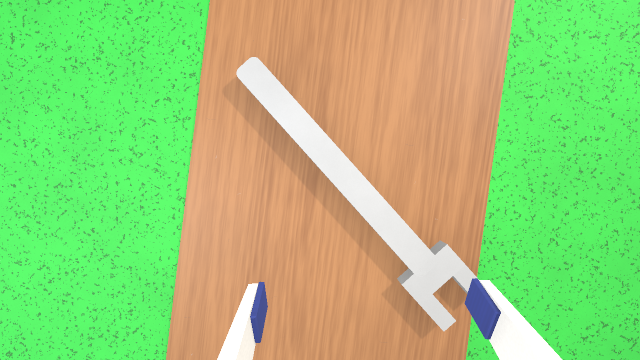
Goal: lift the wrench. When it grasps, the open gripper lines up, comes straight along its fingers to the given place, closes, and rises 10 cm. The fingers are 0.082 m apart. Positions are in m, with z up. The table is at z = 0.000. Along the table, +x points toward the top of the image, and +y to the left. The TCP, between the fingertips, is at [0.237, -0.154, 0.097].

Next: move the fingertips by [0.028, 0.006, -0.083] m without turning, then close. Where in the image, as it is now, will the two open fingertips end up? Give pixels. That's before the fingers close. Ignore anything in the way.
[280, 204] and [395, 202]

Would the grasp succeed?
No
